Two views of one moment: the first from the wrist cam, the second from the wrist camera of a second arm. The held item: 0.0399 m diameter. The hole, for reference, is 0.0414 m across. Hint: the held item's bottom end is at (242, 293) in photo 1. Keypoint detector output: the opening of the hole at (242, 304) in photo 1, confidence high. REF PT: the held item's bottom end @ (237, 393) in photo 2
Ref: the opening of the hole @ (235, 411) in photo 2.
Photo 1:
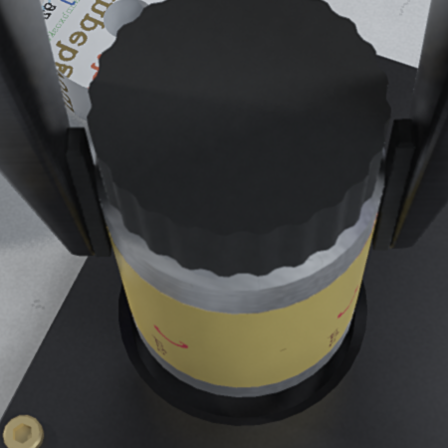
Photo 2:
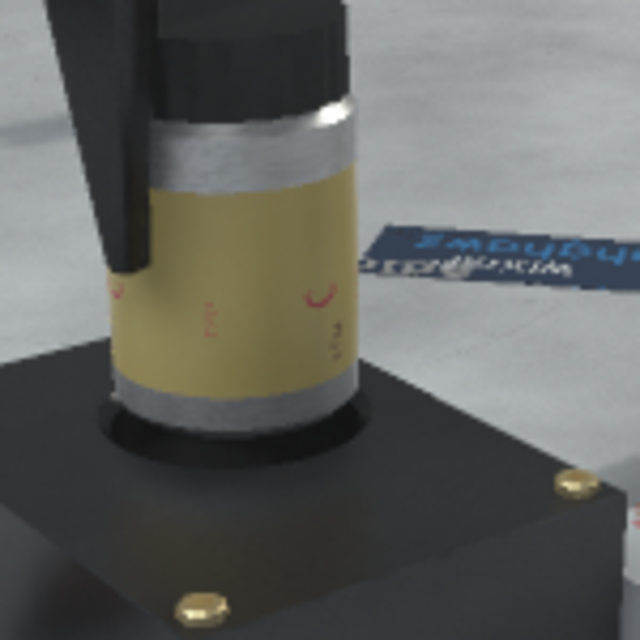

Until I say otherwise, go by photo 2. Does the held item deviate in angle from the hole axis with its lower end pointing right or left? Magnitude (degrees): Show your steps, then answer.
Lower end at (237, 393)
50 mm back along its center line: (225, 88)
If it were straight, that would be at (225, 88)
The difference has a component of 0.0 px right
At about 6.58 px/mm, that's 0.0 / 6.58 = 0.0 mm
Its tail end leans asin(0.0 / 50) = 0° that way
Final answer: 0 deg
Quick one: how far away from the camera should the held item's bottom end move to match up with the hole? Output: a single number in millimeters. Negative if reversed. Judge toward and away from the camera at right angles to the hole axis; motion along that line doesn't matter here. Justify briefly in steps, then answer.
Photo 2: lower end at (237, 393), hole at (235, 411)
Photo 1: lower end at (242, 293), hole at (242, 304)
Let g be the gap along the axis, d the offset away from photo 2's camera, and s the offset to the right in photo 2
s ≈ 0.5 mm
In photo 2 it looks 2.9 mm out along the axis: 0.92 g + 0.39 d = 2.9
In photo 1 it looks 0.1 mm across the axis (right is positive): -0.83 d - 0.56 s = 0.1
Solving: g = 3.3 mm, d = -0.5 mm
Final answer: 0.5
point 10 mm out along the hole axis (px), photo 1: (241, 282)
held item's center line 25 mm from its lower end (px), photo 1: (241, 231)
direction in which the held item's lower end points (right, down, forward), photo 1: [0.02, 0.41, 0.91]
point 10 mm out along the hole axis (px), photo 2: (232, 354)
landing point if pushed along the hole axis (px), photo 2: (238, 412)
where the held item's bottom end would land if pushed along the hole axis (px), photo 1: (243, 301)
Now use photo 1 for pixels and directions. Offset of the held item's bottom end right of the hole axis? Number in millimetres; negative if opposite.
0.1
